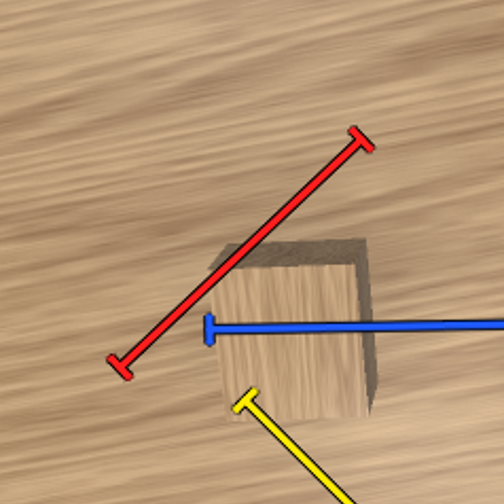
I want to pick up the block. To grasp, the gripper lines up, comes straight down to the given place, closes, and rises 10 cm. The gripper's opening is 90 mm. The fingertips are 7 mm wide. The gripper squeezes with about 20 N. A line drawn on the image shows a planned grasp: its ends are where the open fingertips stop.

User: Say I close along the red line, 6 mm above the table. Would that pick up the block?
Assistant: No.
